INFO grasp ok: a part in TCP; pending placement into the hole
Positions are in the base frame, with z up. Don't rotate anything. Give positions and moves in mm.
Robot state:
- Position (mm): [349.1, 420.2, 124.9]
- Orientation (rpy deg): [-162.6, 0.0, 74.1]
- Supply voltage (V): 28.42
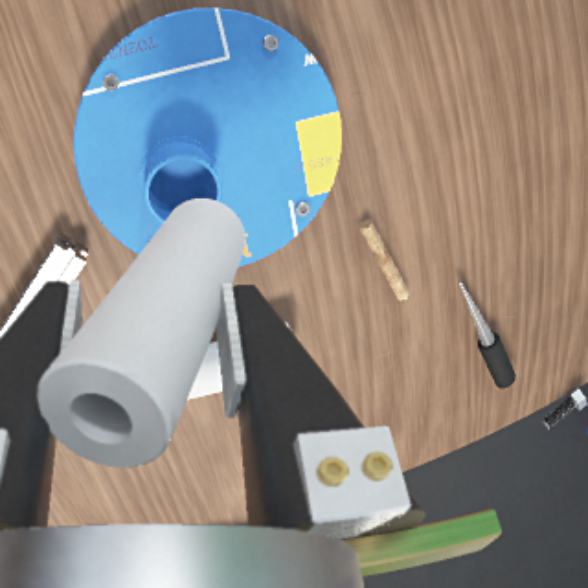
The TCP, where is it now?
[349.1, 420.2, 124.9]
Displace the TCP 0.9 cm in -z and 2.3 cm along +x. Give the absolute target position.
[372.1, 420.2, 115.9]
